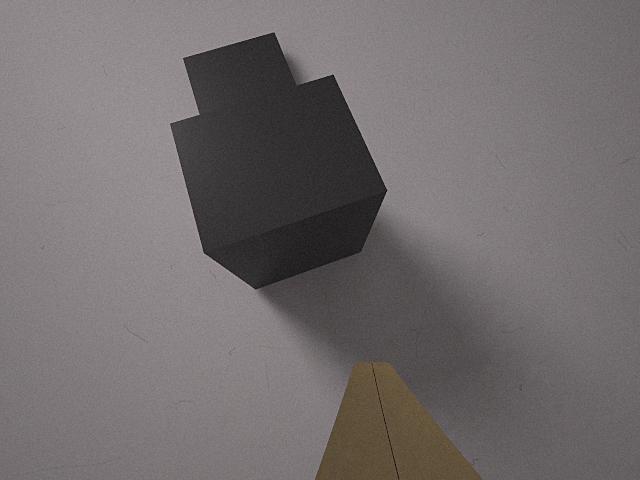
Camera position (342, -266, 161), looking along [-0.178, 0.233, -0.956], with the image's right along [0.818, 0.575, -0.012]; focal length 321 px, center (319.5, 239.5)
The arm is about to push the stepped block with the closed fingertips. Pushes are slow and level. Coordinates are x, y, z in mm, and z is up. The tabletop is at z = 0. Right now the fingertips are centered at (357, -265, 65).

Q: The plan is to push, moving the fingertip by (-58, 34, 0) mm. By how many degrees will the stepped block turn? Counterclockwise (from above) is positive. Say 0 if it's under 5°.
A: 0

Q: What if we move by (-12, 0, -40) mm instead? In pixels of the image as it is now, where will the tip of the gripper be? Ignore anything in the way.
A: (332, 341)

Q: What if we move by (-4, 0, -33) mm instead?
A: (349, 353)

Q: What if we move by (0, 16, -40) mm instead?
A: (377, 325)

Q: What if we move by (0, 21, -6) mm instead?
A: (403, 307)

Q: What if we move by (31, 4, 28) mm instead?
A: (547, 467)
